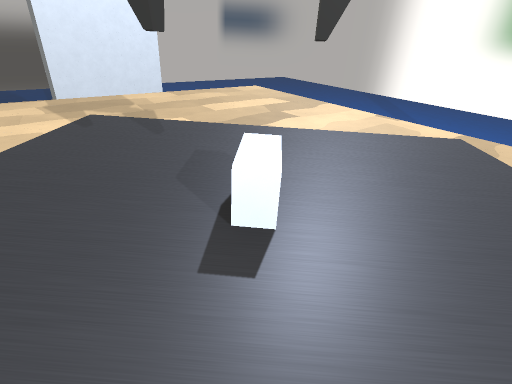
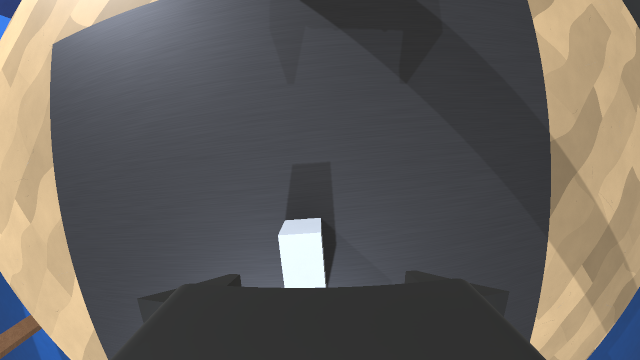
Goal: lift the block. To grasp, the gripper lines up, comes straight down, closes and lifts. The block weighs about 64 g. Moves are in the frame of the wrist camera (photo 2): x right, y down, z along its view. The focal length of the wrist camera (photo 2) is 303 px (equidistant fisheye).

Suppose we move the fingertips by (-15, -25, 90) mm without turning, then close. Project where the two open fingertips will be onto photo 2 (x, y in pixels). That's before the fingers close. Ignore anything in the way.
(251, 212) and (352, 210)

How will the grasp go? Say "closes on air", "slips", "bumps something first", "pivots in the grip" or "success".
success
